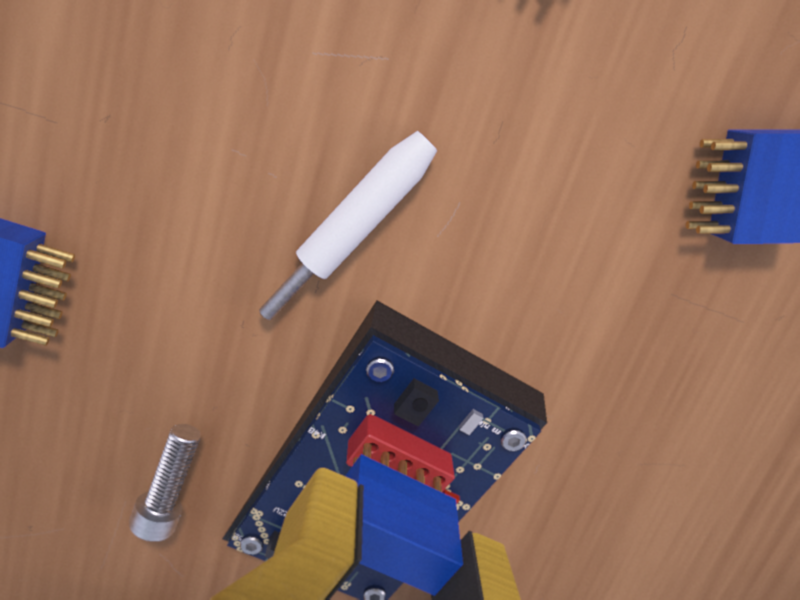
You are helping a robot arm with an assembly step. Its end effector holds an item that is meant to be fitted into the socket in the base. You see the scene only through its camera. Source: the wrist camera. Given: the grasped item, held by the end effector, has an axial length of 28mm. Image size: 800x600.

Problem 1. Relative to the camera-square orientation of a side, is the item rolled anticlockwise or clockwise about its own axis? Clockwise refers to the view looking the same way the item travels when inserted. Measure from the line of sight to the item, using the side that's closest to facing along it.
clockwise
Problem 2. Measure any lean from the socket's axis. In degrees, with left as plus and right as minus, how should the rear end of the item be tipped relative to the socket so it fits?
-2°
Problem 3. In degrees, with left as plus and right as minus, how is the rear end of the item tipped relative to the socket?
+2°
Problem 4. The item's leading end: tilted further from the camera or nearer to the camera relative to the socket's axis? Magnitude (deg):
further, 1 degree
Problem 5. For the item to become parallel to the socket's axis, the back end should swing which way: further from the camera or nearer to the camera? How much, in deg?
further, 1 degree
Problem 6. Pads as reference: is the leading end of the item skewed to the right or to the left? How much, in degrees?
right, 3 degrees
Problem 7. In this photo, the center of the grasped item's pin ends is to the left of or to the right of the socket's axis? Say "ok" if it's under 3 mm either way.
ok
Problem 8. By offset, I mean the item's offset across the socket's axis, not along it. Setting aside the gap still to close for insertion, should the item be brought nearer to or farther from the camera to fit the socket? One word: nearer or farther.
farther
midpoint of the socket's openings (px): (401, 471)
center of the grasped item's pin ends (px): (397, 469)
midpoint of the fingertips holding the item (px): (398, 532)
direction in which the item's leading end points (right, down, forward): [0.00, -0.43, 0.90]
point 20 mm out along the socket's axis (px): (403, 532)
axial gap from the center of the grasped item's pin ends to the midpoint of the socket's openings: 1 mm
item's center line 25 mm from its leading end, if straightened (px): (399, 549)
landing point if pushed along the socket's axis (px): (397, 468)
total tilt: 2 degrees
